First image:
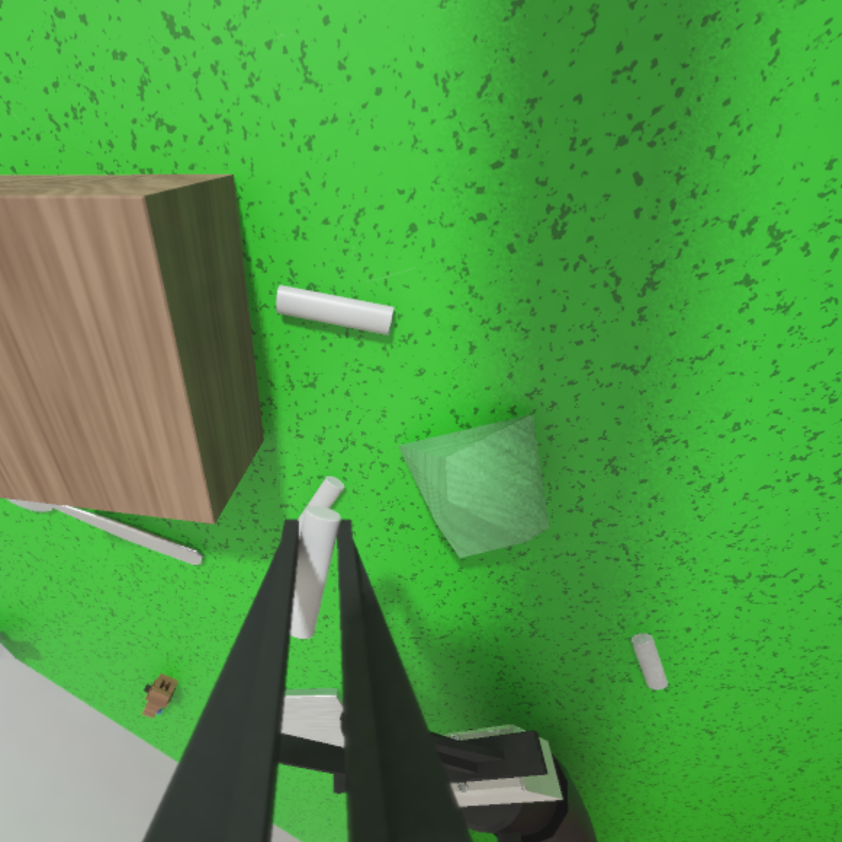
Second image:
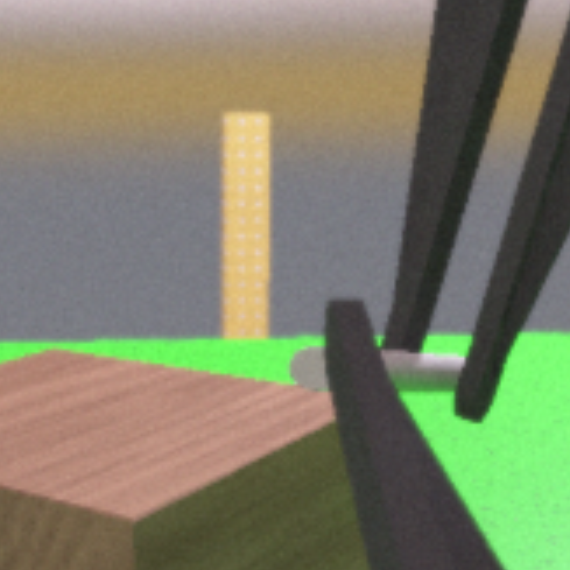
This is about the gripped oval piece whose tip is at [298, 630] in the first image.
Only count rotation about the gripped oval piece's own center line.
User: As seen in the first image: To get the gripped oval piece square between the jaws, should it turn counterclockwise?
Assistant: Yes
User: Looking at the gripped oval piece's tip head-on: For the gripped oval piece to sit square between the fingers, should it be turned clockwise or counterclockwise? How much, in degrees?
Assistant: Clockwise, 16.3°
